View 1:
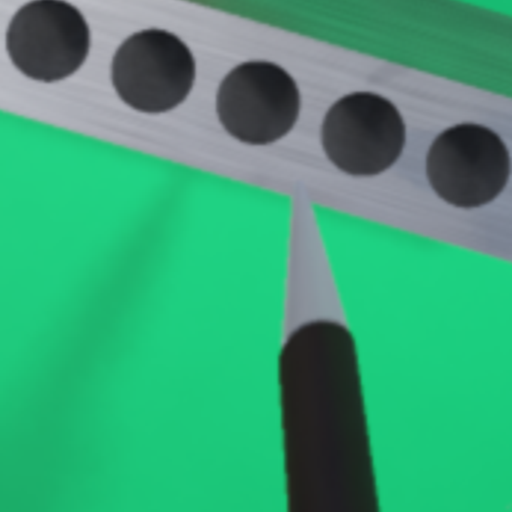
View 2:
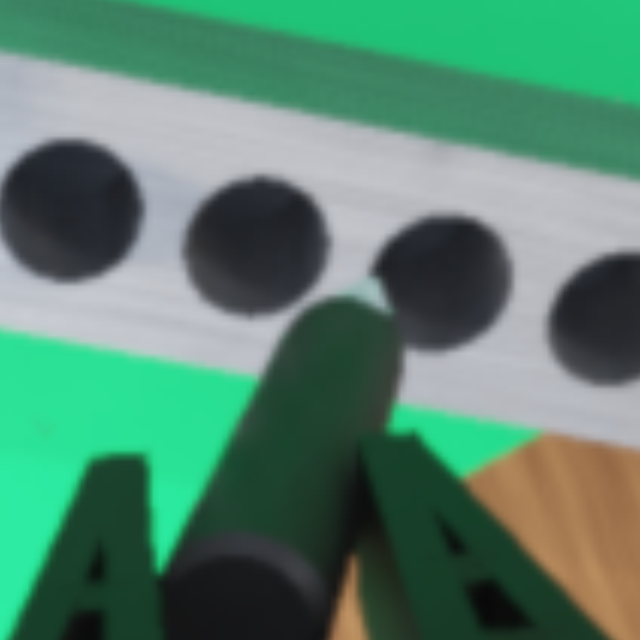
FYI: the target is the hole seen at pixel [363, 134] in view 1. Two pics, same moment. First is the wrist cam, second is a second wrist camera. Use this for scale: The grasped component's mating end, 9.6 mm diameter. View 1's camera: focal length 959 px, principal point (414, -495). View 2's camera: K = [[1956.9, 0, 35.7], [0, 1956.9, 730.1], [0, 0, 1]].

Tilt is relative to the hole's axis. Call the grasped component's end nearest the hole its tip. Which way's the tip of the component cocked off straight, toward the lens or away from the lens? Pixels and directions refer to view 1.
Toward

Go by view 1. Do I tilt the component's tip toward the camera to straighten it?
No.

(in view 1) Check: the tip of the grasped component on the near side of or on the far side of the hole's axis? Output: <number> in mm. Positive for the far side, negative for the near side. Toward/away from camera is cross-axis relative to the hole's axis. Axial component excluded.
1.4

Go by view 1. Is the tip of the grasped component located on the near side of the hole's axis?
no

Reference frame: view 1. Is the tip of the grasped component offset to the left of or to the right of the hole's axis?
left
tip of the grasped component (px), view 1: (299, 185)
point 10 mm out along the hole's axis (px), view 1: (359, 174)
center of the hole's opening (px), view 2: (256, 248)
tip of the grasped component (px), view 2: (369, 287)
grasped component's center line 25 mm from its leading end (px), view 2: (343, 354)
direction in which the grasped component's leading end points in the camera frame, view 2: [0.24, -0.42, 0.87]
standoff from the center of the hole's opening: 12.4 mm
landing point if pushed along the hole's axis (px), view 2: (353, 238)
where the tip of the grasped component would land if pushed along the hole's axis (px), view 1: (307, 135)

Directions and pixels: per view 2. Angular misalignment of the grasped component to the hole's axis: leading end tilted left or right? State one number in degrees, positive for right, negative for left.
9
